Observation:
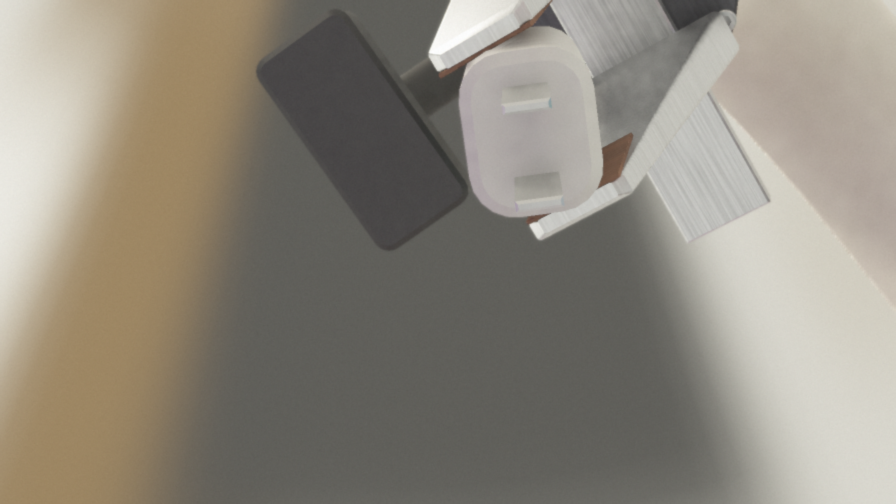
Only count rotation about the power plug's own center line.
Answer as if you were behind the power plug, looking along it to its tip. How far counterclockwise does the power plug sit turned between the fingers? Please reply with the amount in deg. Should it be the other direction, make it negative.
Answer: 23
